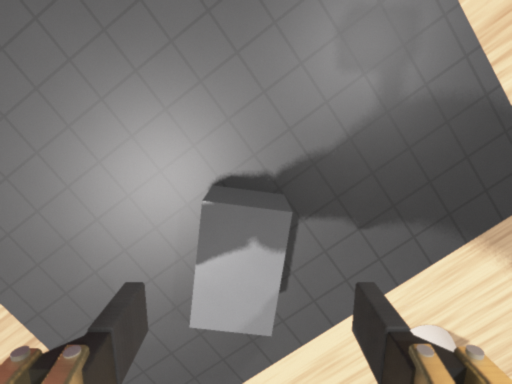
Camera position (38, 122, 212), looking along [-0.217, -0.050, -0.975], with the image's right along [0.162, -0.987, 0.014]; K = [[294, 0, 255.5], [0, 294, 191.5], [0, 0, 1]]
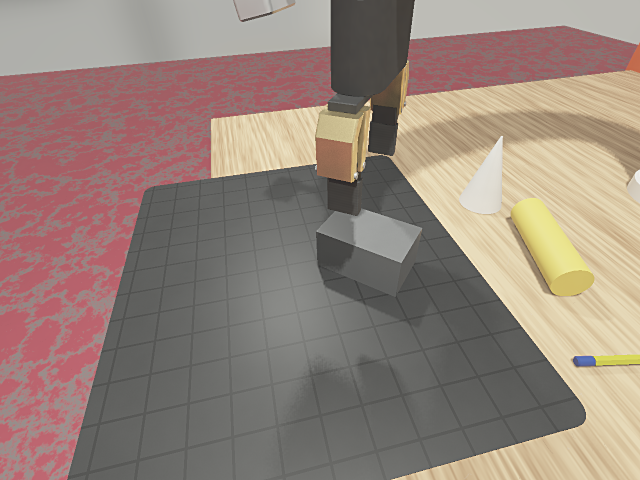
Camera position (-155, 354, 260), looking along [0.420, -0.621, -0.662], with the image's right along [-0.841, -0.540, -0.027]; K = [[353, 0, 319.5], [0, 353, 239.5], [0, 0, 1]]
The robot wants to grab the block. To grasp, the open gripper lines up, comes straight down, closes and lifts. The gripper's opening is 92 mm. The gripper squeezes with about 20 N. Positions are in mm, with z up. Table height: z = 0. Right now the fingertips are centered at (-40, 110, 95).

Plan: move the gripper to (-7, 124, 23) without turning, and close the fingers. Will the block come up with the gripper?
Yes

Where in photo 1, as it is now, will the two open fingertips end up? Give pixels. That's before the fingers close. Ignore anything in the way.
(169, 193) and (308, 194)

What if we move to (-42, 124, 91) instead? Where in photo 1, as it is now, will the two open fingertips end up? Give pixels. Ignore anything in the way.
(119, 301) and (320, 301)
